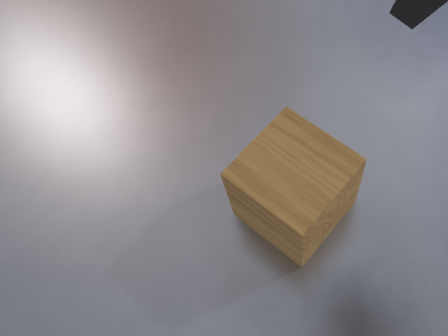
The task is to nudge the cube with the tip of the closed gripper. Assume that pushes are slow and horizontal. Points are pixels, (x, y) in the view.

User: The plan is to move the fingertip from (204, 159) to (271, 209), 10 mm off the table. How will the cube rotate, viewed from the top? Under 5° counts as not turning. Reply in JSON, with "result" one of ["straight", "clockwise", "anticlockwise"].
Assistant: {"result": "anticlockwise"}
